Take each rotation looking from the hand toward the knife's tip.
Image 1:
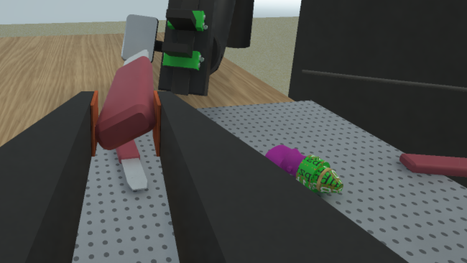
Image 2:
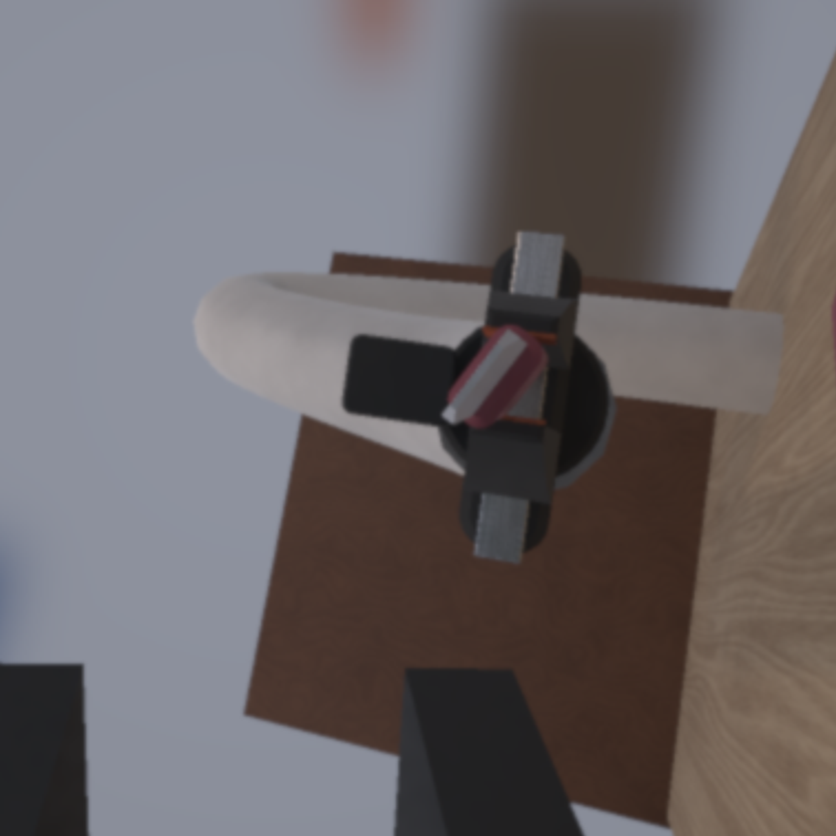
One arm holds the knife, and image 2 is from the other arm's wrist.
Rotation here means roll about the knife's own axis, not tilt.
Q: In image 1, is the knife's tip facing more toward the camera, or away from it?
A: Away
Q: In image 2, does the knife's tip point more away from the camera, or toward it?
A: Toward
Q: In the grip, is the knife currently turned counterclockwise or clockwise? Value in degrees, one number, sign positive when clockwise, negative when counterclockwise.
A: -30
